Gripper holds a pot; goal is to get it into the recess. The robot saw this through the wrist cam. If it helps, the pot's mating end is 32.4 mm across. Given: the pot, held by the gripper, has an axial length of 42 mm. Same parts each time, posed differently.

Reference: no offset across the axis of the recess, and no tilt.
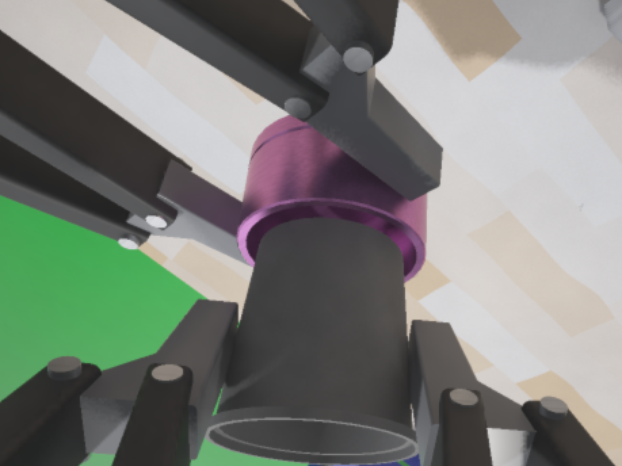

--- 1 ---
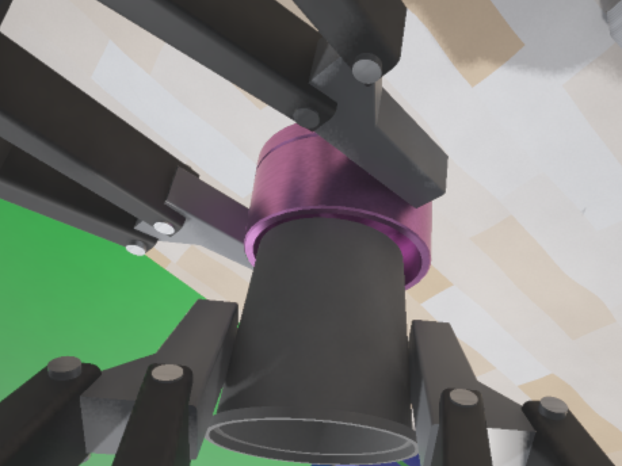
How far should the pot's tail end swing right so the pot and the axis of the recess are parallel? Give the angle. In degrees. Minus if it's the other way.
0.0

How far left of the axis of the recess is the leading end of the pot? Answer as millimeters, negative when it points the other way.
1.5

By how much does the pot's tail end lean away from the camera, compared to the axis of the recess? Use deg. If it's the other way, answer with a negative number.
0.1
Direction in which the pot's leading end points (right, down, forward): [0.05, -0.91, 0.41]

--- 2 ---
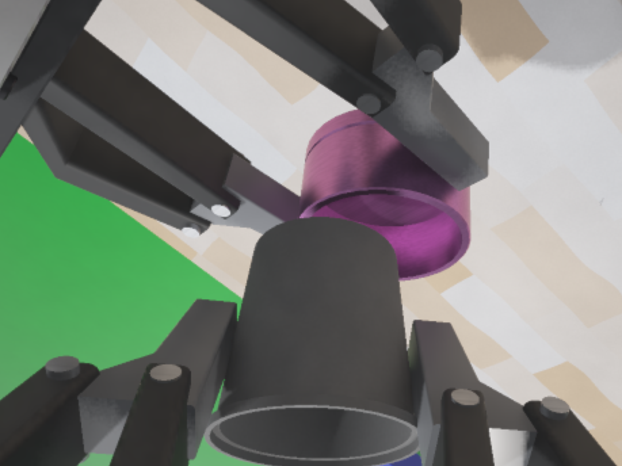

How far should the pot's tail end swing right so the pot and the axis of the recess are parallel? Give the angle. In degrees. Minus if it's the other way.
-2.6

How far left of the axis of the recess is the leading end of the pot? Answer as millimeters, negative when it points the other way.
13.2

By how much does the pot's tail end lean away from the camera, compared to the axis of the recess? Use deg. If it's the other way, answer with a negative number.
-4.6
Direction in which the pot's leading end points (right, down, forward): [-0.01, -0.87, 0.49]

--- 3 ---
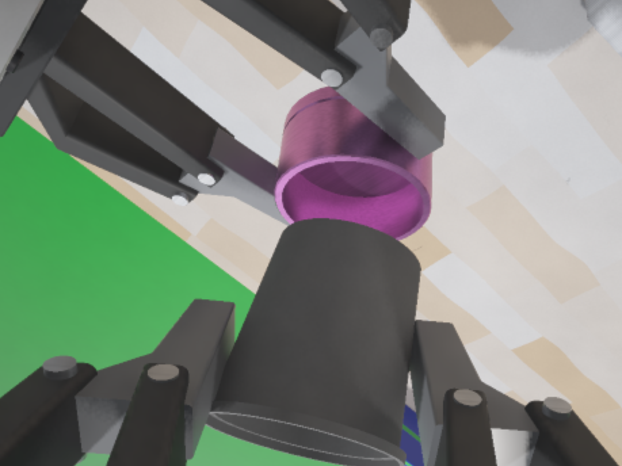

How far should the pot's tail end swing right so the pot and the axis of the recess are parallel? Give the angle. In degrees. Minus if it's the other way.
9.2

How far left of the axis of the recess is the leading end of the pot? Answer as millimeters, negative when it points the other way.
-0.4

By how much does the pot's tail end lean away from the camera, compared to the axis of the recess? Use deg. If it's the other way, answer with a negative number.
3.0
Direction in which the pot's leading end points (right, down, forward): [0.21, -0.90, 0.37]

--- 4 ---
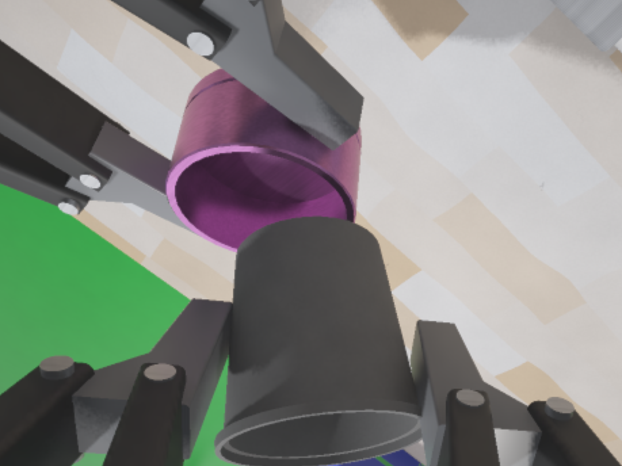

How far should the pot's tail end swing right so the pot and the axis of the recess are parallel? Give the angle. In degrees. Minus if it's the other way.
-10.1

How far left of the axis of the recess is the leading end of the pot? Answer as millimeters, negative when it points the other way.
-11.9
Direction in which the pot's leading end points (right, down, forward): [-0.13, -0.89, 0.43]

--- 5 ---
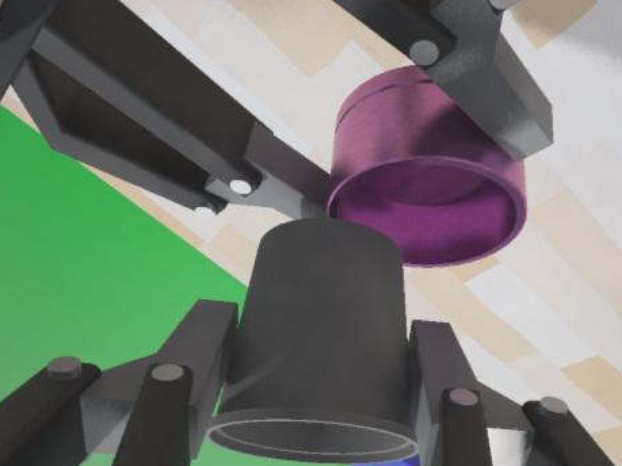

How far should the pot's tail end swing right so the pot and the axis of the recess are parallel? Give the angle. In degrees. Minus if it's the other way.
0.0

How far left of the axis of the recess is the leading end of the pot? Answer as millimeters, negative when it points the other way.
20.4

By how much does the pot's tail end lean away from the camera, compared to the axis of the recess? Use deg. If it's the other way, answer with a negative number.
0.0
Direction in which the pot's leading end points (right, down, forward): [0.04, -0.91, 0.41]

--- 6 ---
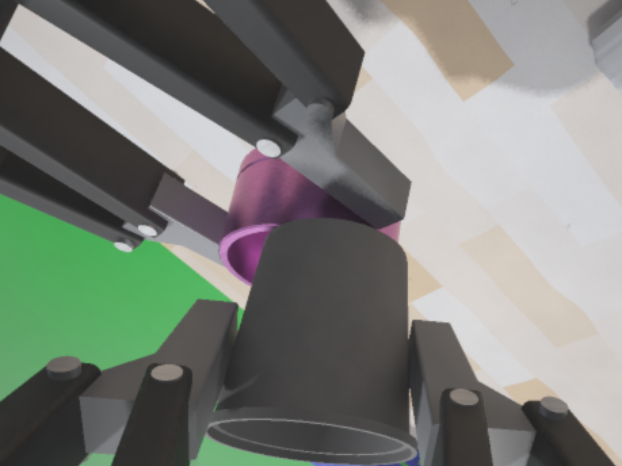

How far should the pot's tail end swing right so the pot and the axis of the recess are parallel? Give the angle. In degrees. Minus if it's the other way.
-1.9

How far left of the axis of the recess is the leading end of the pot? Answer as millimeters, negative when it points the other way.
-6.1

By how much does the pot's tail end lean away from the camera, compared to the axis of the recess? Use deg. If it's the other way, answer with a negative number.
-1.5
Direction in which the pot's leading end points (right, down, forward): [0.08, -0.91, 0.40]

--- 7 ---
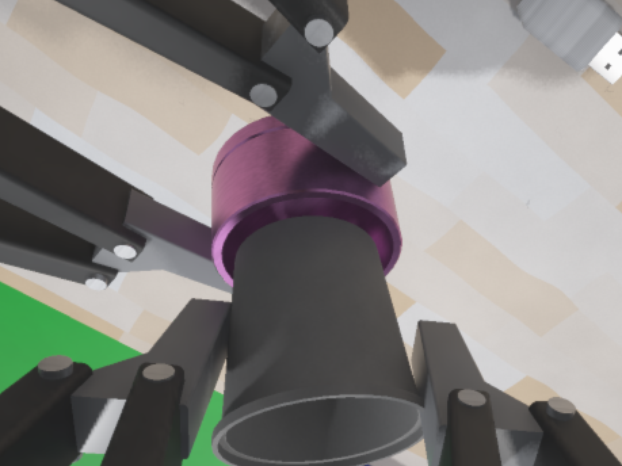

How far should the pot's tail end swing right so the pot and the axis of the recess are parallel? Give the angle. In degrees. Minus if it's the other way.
-0.1

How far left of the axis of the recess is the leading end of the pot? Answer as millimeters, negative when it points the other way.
0.5

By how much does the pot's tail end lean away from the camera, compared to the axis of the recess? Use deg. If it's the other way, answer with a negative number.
0.1
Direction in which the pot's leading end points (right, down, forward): [-0.15, -0.85, 0.51]
